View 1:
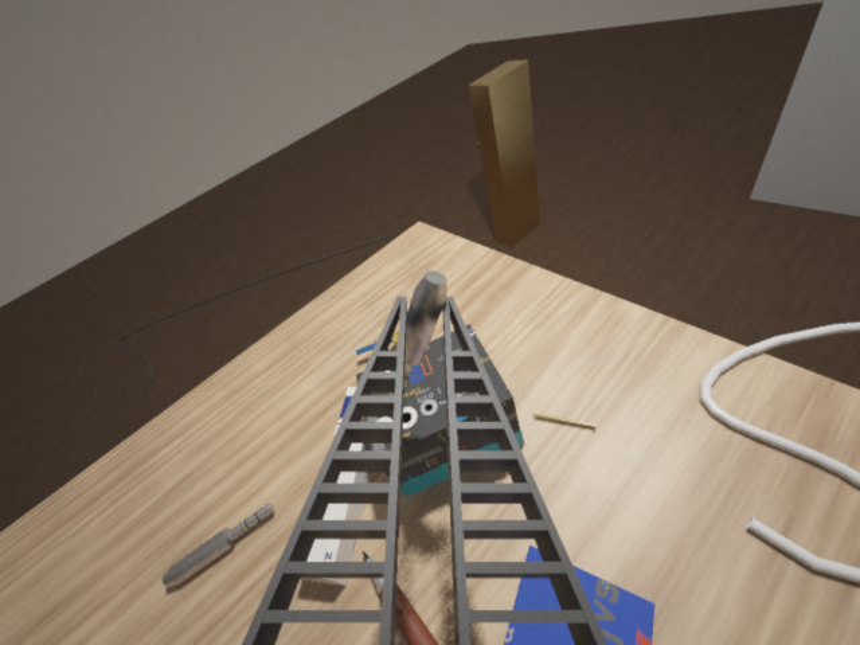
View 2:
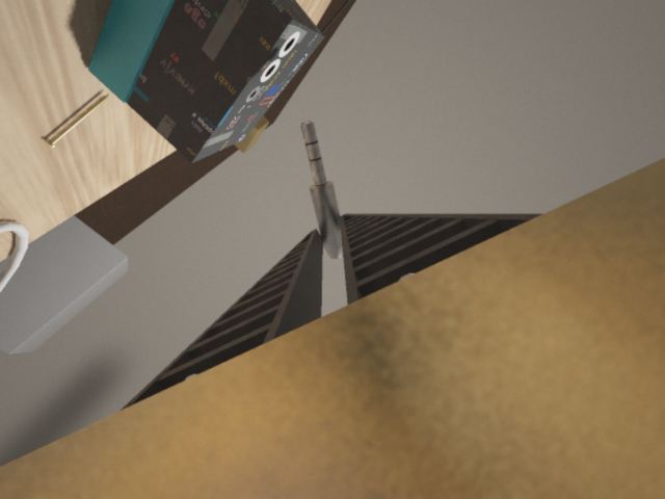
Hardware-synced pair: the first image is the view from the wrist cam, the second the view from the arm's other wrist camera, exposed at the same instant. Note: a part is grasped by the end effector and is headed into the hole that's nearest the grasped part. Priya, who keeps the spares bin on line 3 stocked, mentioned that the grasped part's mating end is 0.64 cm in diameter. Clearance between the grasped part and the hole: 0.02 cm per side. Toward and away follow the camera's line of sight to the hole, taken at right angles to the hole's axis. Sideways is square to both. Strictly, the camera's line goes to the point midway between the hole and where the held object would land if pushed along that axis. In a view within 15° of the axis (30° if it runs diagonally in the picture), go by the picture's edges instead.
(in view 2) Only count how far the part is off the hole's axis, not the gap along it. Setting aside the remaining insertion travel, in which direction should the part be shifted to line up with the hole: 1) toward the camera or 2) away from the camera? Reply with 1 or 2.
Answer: 2
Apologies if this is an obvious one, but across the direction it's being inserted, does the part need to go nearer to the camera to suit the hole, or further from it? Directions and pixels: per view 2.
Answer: further
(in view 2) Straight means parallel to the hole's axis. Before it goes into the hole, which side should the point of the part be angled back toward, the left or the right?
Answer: It should be angled back toward the left.
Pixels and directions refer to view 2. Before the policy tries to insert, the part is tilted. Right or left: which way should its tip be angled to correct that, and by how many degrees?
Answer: Left, 31.4 degrees
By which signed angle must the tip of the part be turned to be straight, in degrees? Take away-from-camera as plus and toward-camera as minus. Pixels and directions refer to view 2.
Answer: +5.7°
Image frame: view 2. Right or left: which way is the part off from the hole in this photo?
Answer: It's off to the left.
